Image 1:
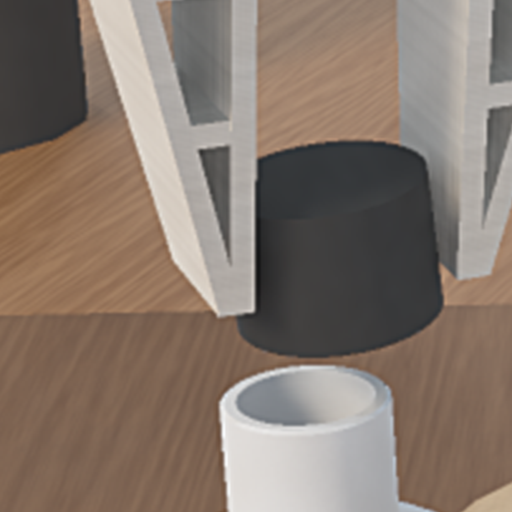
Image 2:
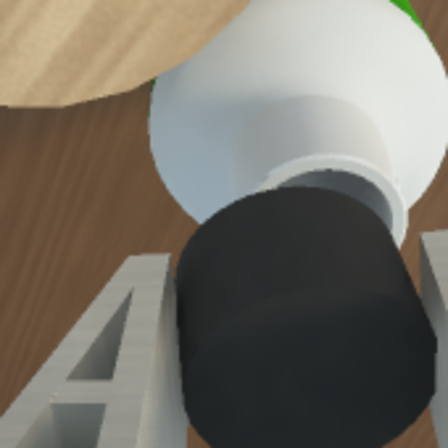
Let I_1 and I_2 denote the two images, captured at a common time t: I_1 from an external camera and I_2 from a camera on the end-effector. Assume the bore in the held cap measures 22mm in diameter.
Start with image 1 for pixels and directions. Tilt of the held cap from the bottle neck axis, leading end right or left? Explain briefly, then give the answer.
Leading end at (340, 315)
10 mm back along its center line: (330, 239)
If it were straight, that would be at (335, 238)
The difference has a component of 5.1 px left
At about 8.34 px/mm, that's 5.1 / 8.34 = 0.6 mm
Its tail end leans asin(0.6 / 10) = 3° that way, so its leading end points right
Answer: Right
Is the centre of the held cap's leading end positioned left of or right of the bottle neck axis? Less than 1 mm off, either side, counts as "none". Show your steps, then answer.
Leading end at (340, 315), bottle neck at (305, 397)
Gap along the axis ≈ 10.1 mm
Pushed straight on, it lands at (345, 391)
Its miss has a component of 40.9 px right
Scale that way ≈ 8.18 px/mm
Offset = 40.9 / 8.18 = 5.0 mm
Answer: Right
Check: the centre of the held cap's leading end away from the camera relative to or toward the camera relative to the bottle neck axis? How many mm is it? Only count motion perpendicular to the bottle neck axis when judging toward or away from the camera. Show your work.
Image 1: leading end at (340, 315), bottle neck at (305, 397)
Image 2: leading end at (287, 279), bottle neck at (322, 229)
Let g be the gap along the axis, d the offset away from image 1's camera, and s the offset to the right in image 1
s ≈ 5.0 mm
In image 1 it looks 9.7 mm out along the axis: 0.92 g + 0.39 d = 9.7
In image 2 it looks 4.9 mm out along the axis: 0.58 g + 0.74 d - 0.34 s = 4.9
Solving: g = 10.1 mm, d = 1.0 mm
Answer: 1.0 mm away
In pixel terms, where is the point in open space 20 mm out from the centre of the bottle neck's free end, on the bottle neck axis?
(293, 244)
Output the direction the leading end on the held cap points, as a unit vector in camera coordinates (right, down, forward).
[0.15, 0.90, 0.40]
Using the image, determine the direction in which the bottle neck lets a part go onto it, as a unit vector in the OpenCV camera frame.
[0.09, 0.92, 0.38]
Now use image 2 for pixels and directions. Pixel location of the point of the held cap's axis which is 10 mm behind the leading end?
(301, 336)
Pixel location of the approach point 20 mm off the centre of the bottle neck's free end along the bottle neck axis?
(344, 336)
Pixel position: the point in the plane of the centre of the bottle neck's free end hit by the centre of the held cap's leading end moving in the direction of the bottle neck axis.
(281, 228)
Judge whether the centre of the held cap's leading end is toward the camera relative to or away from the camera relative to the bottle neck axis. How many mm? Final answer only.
1.1 mm toward
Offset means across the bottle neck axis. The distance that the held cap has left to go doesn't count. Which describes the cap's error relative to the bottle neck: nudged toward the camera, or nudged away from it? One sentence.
It's nudged toward the camera.
